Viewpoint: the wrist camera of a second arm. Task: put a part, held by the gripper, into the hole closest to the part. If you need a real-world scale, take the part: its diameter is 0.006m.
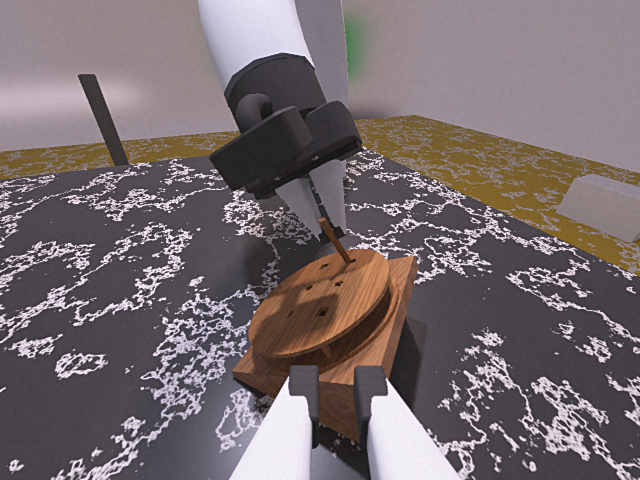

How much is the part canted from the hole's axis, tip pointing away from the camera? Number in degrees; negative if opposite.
19
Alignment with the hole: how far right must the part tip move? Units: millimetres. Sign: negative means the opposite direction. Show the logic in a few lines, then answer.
Tip at (348, 261), hole at (352, 261)
Gap along the axis ≈ 0.9 mm
Pushed straight in, it lands at (348, 262)
Its miss has a component of 3.5 px left
Scale that way ≈ 1.13 px/mm
Offset = 3.5 / 1.13 = 3.1 mm
Answer: 3.1
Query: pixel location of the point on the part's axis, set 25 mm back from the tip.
(336, 243)
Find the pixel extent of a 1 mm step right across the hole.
1.1
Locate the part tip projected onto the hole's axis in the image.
(351, 260)
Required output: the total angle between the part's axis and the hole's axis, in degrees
19
